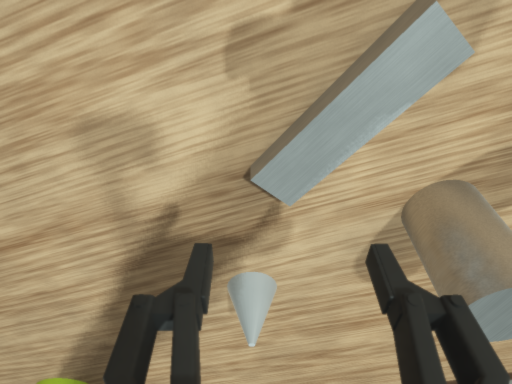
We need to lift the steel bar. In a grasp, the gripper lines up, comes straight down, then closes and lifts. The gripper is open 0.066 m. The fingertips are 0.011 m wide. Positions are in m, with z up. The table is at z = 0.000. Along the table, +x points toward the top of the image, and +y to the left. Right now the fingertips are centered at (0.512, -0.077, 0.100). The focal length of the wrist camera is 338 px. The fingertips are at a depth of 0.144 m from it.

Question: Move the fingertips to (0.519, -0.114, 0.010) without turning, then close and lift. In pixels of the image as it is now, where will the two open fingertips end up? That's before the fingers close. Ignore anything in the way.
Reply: (284, 134) and (390, 135)

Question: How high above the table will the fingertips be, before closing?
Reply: 0.010 m

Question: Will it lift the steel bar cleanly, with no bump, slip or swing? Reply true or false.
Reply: false
